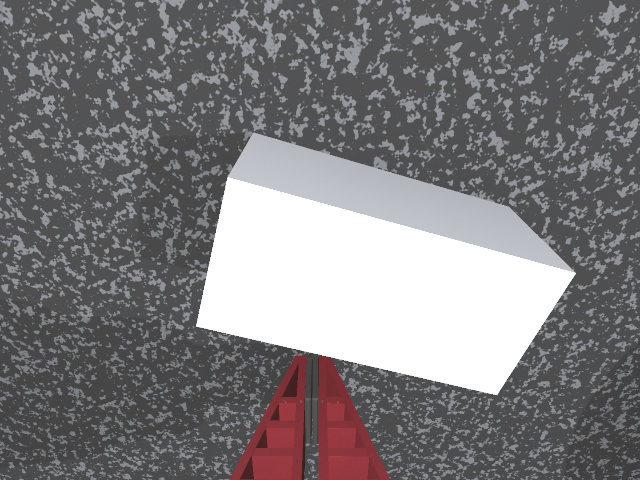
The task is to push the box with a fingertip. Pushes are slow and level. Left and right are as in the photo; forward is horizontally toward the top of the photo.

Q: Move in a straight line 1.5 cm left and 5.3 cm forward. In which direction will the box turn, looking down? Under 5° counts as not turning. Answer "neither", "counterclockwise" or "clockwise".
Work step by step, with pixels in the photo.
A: The push goes from (312, 377) to (246, 211).
In the photo, it goes mostly up.
The center of mass is at (371, 259). Projected to the push's height, it's at (366, 239).
The push's line passes left of the center of mass.
Pushing up, left of the center of mass, turns it clockwise.
Answer: clockwise

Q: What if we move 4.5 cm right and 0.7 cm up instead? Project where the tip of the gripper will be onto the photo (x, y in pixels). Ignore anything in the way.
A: (472, 395)
